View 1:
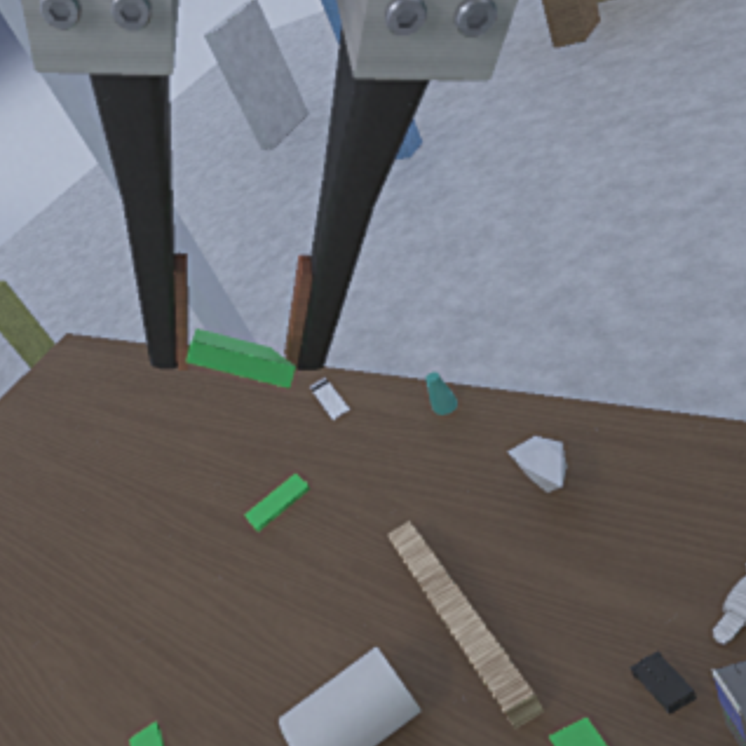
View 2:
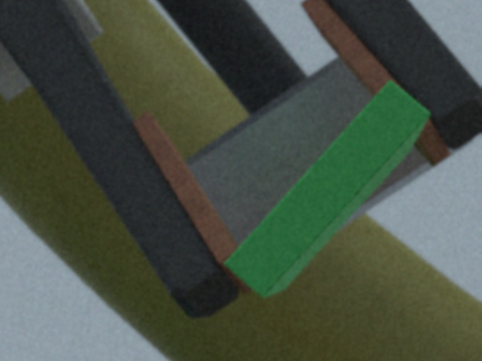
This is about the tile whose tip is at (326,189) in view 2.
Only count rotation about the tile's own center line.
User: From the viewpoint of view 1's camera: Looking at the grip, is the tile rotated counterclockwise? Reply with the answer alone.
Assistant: No
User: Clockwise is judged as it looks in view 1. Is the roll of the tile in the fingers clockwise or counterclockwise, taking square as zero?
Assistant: Clockwise
